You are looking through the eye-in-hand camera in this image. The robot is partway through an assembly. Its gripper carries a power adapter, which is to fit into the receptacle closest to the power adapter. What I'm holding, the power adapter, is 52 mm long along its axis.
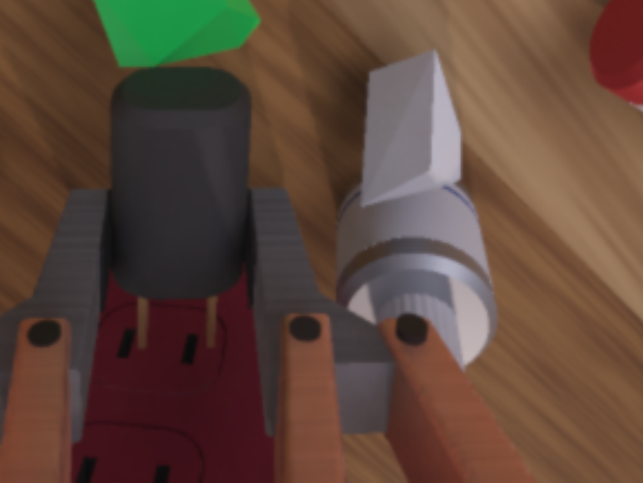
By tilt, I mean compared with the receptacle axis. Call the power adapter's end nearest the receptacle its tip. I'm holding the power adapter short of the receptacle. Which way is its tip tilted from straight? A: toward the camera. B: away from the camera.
A

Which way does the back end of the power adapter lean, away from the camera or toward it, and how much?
Away from the camera, 3 degrees.

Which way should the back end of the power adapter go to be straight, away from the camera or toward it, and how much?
Toward the camera, 3 degrees.

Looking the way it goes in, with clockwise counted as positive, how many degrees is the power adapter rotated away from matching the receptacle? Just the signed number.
-10

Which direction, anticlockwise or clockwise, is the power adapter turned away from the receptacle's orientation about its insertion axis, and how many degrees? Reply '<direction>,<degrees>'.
anticlockwise,10

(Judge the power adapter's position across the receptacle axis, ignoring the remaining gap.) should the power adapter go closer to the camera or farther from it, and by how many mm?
farther from the camera, 4.3 mm

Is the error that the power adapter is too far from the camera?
No

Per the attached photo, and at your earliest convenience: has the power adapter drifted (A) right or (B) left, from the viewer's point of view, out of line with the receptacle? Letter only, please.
A

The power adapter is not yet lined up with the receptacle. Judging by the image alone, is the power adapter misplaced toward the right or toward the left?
Toward the right

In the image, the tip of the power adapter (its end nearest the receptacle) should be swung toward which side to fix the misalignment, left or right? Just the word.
right

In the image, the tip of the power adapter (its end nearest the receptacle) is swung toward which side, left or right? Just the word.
left

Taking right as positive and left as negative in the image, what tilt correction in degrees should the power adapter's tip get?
3°
